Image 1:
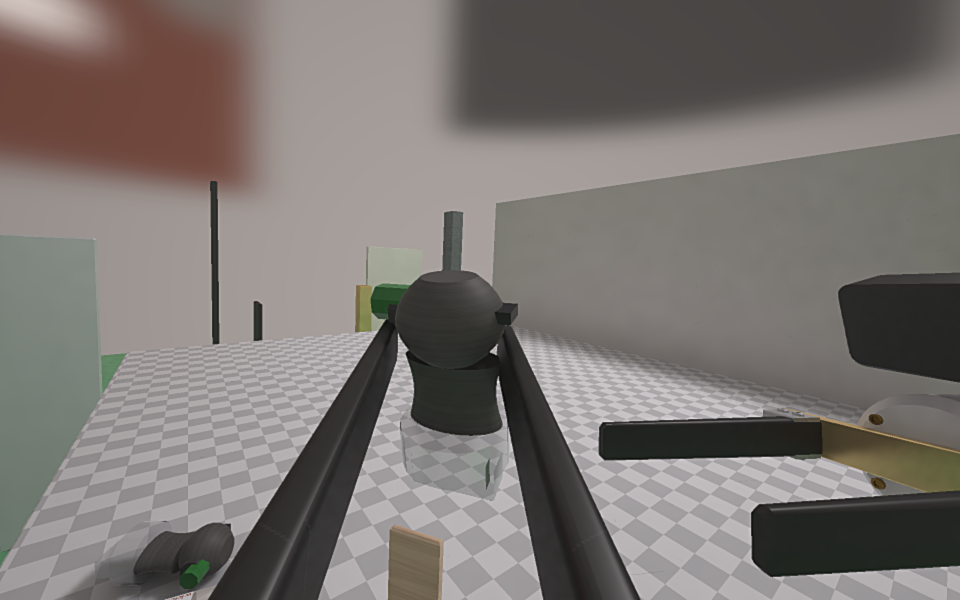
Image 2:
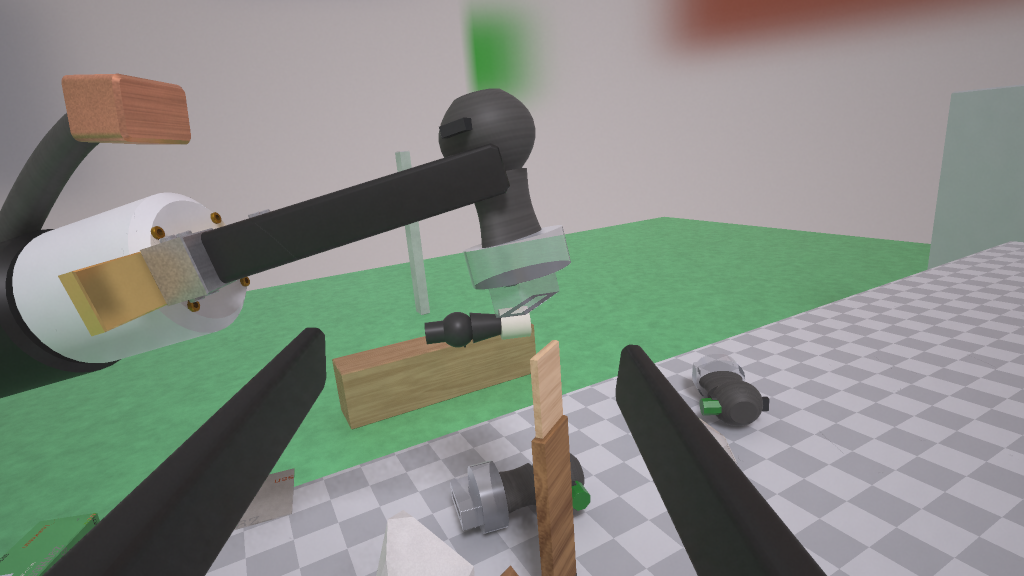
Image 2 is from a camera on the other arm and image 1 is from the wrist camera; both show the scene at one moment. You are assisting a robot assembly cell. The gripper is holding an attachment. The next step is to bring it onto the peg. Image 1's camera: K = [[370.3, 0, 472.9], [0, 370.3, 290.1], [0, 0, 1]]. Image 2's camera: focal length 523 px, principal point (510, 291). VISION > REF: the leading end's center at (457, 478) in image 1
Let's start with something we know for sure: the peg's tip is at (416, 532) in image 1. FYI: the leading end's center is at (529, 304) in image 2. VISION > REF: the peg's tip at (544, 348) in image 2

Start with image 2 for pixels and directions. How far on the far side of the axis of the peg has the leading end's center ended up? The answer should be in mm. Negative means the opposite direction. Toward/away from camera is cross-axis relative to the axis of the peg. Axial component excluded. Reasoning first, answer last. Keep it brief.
Image 2: leading end at (529, 304), peg at (544, 348)
Image 1: leading end at (457, 478), peg at (416, 532)
Let g be the gap along the axis, d the offset away from image 2's camera, and s the offset to the right in image 2
s ≈ -4.8 mm
In image 2 it looks 17.0 mm out along the axis: 0.93 g + 0.37 d = 17.0
In image 1 it looks 14.7 mm across the axis (right is positive): -1.0 d + 0.01 s = 14.7
Solving: g = 24.1 mm, d = -14.7 mm
So: -14.7

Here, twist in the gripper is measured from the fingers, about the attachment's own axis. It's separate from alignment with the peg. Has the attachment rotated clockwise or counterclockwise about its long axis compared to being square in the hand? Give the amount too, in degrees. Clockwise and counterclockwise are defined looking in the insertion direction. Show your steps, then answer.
Across its leading end, its midline runs from (515, 306) to (544, 302)
Square in the fingers, that would run from (513, 307) to (546, 300)
So it's rolled about 22° clockwise
So: 22 degrees clockwise

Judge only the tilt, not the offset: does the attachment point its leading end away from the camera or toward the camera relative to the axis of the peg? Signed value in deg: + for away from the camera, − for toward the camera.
-5

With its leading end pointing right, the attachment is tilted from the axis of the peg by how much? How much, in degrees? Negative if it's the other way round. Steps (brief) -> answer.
Leading end at (529, 304)
50 mm back along its center line: (496, 173)
If it were straight, that would be at (519, 169)
The difference has a component of 23.7 px left
At about 2.79 px/mm, that's 23.7 / 2.79 = 8.5 mm
Its upper end leans asin(8.5 / 50) = 10° that way, so its leading end points right
So: +10
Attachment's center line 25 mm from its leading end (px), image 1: (455, 419)
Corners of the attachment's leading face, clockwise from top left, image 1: (427, 458), (503, 475), (493, 502), (412, 481)
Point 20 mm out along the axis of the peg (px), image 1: (417, 483)
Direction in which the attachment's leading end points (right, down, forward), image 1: [0.03, 0.97, 0.26]
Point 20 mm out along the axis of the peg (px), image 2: (541, 302)
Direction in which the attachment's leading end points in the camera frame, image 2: [0.25, 0.95, 0.17]
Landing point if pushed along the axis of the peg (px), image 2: (533, 363)
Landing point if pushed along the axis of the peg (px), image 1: (455, 540)
